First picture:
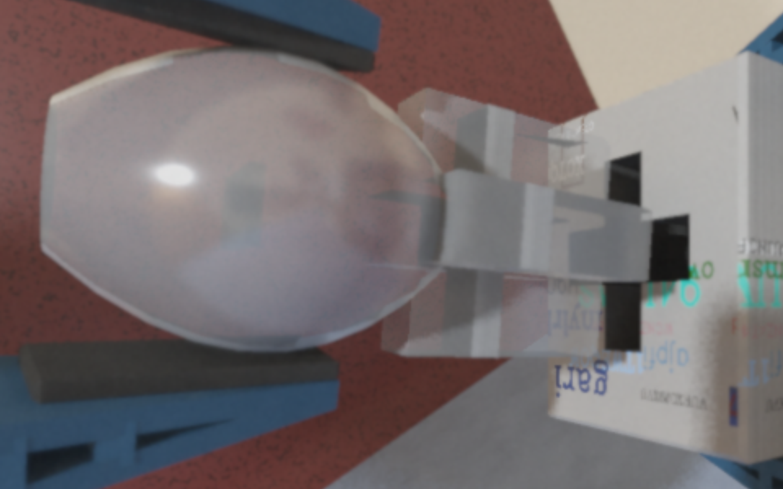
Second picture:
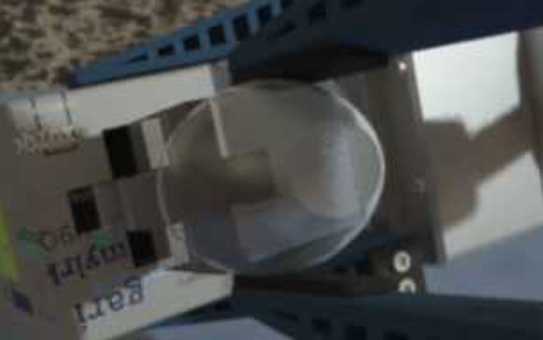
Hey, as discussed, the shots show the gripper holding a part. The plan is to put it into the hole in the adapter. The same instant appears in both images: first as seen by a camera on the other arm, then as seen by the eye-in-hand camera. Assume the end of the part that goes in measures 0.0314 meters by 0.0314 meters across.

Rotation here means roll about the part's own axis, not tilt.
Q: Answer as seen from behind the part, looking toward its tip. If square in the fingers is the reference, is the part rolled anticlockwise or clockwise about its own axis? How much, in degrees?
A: 12° anticlockwise

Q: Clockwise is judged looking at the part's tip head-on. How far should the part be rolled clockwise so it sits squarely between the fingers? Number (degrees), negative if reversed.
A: -12
